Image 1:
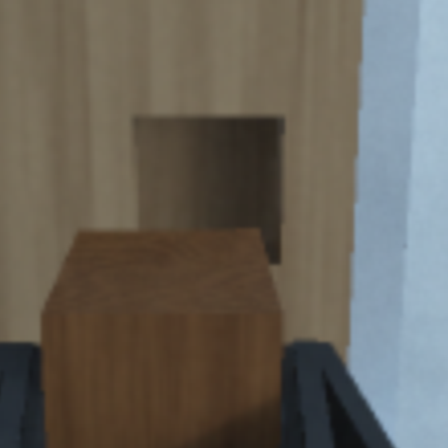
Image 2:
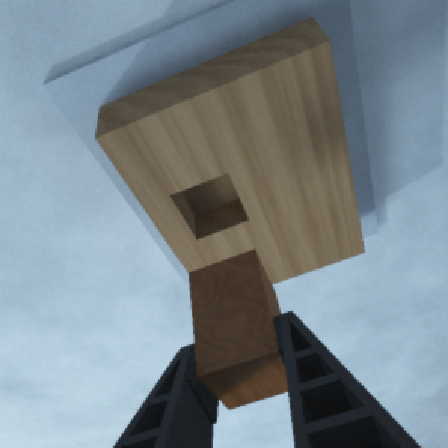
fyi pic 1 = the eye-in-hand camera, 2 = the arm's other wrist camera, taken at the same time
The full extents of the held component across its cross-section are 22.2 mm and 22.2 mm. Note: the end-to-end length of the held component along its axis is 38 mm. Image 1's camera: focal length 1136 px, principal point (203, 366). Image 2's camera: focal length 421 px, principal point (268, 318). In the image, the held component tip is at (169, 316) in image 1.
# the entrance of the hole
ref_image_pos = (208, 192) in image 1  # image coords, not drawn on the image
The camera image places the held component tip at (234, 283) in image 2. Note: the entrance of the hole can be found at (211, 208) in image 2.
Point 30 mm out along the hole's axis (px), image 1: (211, 228)
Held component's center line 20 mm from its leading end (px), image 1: (166, 366)
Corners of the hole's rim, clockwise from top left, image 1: (132, 116), (284, 116), (281, 264), (135, 265)
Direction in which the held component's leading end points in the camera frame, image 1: [-0.01, -0.32, 0.95]
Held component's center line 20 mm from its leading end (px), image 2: (242, 331)
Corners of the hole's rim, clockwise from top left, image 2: (169, 195), (228, 173), (249, 220), (196, 239)
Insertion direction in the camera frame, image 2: [-0.18, -0.77, 0.61]
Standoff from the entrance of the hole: 51.5 mm
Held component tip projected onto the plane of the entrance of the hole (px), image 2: (217, 191)
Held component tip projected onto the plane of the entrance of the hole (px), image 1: (174, 231)

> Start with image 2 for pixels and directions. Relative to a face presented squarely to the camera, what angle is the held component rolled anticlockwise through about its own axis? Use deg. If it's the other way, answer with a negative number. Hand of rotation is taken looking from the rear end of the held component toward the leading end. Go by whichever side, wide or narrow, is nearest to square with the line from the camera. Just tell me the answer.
+14

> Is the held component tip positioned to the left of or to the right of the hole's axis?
Right

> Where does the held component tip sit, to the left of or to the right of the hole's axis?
Right

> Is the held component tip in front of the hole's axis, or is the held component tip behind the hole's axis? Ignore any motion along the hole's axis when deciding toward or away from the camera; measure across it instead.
In front

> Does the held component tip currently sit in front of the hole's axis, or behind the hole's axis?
In front

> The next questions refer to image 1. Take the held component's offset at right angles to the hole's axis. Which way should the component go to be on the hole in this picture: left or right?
right

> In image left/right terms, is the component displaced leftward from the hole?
Yes
